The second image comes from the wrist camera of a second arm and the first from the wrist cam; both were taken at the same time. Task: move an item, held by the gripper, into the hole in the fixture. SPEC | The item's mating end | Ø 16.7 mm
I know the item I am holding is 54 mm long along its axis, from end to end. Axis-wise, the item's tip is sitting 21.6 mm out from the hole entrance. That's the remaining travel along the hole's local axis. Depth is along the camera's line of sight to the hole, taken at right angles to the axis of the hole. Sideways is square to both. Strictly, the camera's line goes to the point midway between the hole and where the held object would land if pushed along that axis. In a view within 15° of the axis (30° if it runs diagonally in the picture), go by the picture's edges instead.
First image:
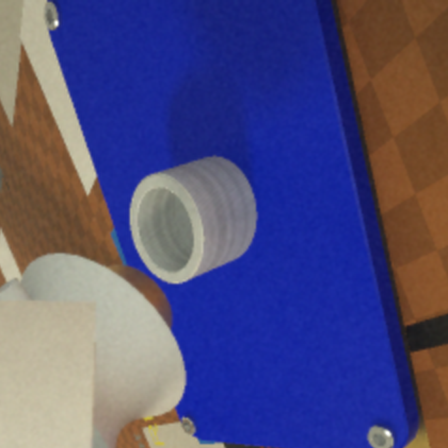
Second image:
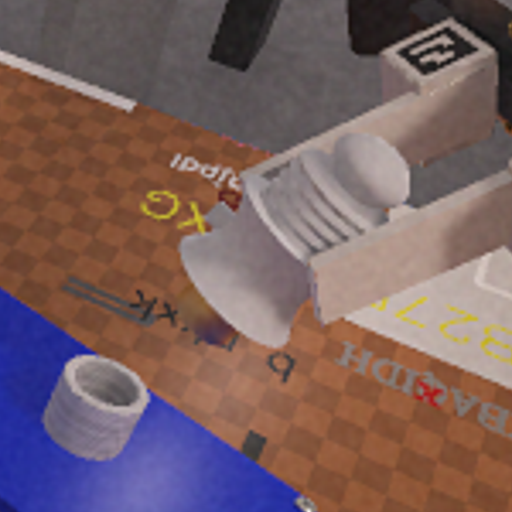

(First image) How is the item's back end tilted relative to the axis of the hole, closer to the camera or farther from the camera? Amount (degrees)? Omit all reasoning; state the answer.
7° closer

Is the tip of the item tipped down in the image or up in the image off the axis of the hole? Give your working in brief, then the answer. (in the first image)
Tip at (134, 303)
10 mm back along its center line: (102, 338)
If it were straight, that would be at (90, 323)
The difference has a component of 18.2 px down in the image
At about 5.93 px/mm, that's 18.2 / 5.93 = 3.1 mm
Its back end leans asin(3.1 / 10) = 18° that way, so its tip points up in the image
=> Up

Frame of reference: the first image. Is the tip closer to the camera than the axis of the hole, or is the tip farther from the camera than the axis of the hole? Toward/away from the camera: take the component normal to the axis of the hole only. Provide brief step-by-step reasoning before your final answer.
The first image: tip at (134, 303), hole at (163, 231)
The second image: tip at (199, 320), hole at (107, 382)
Let g be the gap along the axis, d the offset away from the first image's camera, and s the offset downward in the first image
s ≈ 10.5 mm
In the first image it looks 8.7 mm out along the axis: 0.77 g + 0.64 d - 0.03 s = 8.7
In the second image it looks 22.9 mm out along the axis: 0.84 g - 0.53 d - 0.14 s = 22.9
Solving: g = 21.5 mm, d = -11.8 mm
=> Closer
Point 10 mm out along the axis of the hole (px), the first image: (127, 244)
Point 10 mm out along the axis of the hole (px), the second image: (122, 351)
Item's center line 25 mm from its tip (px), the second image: (280, 249)
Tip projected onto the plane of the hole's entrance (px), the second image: (162, 388)
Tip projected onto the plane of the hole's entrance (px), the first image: (217, 267)
